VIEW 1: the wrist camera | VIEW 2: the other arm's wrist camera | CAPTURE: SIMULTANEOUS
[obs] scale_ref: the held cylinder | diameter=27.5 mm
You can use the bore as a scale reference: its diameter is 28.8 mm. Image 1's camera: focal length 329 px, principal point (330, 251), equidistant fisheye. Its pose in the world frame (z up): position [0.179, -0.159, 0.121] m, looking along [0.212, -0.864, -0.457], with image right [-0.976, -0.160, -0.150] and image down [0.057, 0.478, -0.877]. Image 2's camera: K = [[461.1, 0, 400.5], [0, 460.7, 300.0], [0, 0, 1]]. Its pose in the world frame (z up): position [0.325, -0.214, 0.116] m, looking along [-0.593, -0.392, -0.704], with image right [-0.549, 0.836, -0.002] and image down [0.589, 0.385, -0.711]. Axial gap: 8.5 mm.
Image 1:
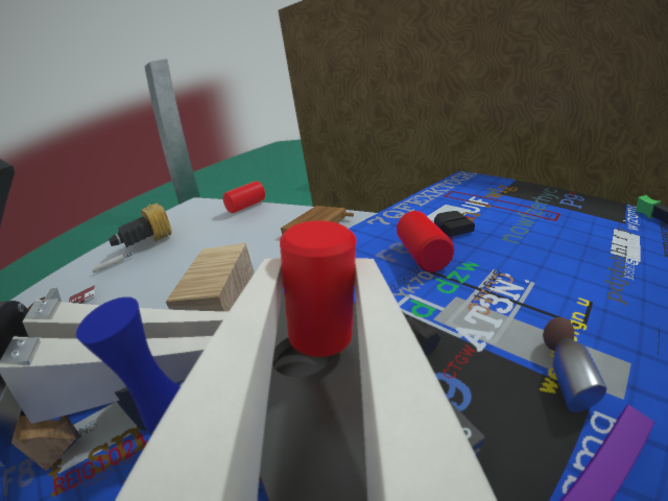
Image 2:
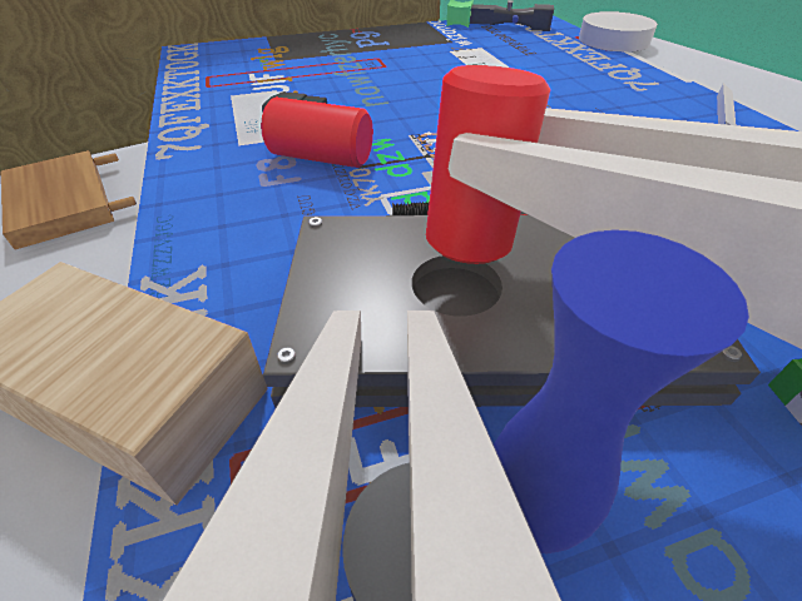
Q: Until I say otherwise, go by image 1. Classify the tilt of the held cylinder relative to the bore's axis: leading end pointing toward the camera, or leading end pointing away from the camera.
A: away
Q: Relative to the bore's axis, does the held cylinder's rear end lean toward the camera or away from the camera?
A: toward
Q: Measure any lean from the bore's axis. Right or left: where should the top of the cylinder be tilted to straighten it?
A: left
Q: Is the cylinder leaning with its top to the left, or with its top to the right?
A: Top to the right
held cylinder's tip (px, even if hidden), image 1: (320, 337)
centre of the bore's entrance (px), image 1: (301, 353)
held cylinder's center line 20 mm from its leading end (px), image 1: (319, 300)
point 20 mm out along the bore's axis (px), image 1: (292, 320)
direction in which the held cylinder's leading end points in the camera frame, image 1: [0.00, 0.88, 0.47]
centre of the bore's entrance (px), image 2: (456, 283)
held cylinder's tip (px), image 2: (467, 244)
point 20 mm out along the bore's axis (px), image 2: (462, 232)
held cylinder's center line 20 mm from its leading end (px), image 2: (478, 184)
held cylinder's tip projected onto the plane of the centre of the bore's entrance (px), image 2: (465, 264)
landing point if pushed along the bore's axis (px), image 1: (323, 350)
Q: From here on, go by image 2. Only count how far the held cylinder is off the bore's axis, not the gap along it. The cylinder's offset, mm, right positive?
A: 2.1 mm
